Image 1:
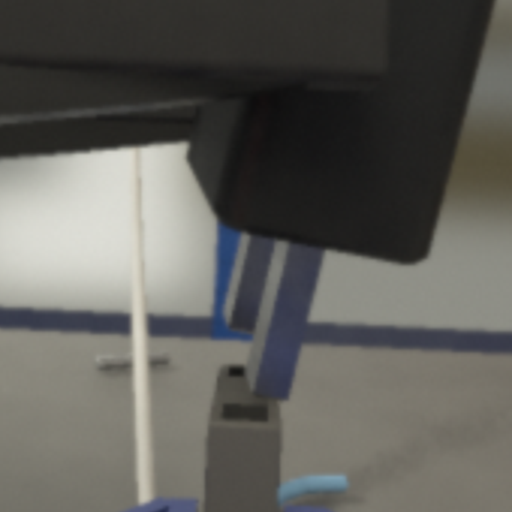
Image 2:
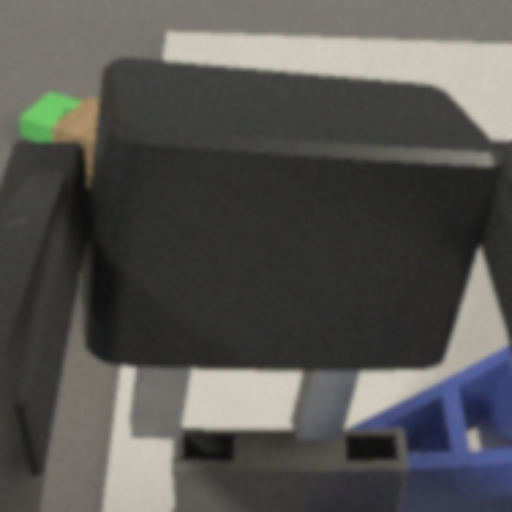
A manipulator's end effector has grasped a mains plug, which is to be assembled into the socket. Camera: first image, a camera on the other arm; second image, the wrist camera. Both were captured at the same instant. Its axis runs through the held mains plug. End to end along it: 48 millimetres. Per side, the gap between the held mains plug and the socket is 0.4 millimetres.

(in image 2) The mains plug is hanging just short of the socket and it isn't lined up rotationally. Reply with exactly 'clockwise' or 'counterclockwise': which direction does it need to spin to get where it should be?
clockwise
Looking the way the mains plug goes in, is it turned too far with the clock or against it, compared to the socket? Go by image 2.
Against it
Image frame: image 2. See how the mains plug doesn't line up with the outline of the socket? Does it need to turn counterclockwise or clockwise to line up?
clockwise
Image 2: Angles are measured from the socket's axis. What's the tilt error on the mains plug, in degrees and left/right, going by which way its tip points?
8° left
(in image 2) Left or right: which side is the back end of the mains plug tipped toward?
Right
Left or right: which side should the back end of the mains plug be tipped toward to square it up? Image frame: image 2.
Left
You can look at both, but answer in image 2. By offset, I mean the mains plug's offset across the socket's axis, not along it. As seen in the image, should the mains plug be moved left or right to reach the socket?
Right
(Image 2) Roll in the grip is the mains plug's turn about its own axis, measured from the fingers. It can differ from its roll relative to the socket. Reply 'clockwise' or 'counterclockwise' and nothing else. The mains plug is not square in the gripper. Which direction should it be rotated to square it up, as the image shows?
clockwise
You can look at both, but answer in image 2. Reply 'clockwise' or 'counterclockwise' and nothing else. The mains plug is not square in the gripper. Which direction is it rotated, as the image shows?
counterclockwise
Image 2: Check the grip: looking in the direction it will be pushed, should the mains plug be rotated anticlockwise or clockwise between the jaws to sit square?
It should be rotated clockwise between the jaws.
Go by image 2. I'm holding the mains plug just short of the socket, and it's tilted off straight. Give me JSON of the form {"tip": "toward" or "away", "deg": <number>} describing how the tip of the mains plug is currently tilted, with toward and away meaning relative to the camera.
{"tip": "toward", "deg": 11}
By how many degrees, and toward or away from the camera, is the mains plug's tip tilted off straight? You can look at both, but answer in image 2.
11 degrees, toward the camera.
